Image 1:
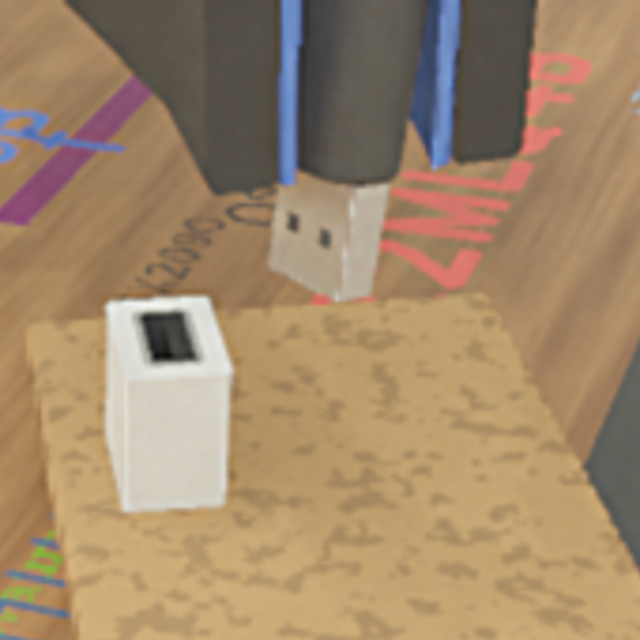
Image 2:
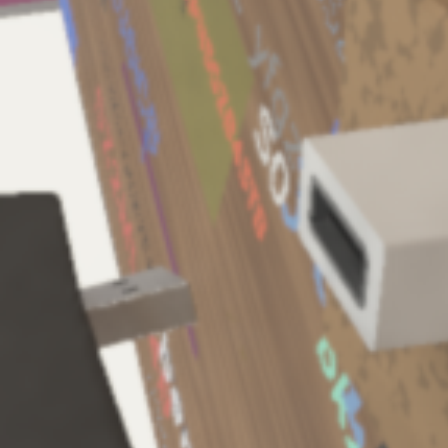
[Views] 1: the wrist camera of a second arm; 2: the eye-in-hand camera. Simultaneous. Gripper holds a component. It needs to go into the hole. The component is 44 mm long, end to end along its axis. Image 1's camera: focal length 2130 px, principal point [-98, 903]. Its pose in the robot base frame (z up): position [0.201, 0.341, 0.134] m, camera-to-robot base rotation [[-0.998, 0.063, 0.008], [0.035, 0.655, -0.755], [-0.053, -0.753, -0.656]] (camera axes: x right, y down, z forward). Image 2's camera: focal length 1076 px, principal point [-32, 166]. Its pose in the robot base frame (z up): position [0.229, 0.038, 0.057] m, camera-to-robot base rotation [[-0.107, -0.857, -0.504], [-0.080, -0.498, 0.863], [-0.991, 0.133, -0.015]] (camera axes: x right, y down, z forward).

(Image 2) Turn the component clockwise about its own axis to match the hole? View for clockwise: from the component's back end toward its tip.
yes
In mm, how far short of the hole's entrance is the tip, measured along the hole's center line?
12 mm
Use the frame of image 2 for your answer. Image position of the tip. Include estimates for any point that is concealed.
[180, 292]
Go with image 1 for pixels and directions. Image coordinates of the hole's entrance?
[167, 337]
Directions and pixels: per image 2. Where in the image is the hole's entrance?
[336, 239]
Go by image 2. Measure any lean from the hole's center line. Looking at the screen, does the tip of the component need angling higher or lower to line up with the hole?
Lower
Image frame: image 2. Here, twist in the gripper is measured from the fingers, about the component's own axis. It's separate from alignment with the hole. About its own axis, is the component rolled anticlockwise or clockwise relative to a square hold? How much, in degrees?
28 degrees anticlockwise
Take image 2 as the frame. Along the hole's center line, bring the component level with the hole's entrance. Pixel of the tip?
[284, 278]
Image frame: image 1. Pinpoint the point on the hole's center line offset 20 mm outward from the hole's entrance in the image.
[173, 163]
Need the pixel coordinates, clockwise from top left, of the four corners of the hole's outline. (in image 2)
[313, 180], [366, 255], [361, 302], [310, 225]
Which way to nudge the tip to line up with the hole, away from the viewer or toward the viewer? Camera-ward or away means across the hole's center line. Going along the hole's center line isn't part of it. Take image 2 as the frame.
toward
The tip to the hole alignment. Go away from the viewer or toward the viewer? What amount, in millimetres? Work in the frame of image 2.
18 mm toward
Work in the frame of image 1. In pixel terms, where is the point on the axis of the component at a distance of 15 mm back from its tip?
[341, 136]
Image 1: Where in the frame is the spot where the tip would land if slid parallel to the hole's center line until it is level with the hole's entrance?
[309, 382]
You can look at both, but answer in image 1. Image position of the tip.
[317, 281]
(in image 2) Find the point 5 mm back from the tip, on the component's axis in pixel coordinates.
[136, 304]
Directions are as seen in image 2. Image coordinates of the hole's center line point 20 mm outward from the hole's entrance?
[122, 268]
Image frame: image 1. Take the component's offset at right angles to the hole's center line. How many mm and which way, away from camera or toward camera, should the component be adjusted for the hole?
10 mm away from the camera.
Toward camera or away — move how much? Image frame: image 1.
10 mm away from the camera.
